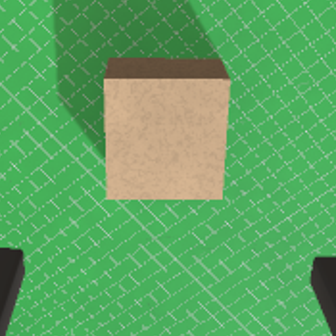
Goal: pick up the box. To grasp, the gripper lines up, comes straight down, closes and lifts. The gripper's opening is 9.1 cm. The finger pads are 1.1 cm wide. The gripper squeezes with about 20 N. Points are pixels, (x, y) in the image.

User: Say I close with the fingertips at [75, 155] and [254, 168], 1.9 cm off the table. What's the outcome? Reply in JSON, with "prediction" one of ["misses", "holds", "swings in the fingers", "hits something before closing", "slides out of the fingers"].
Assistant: {"prediction": "holds"}
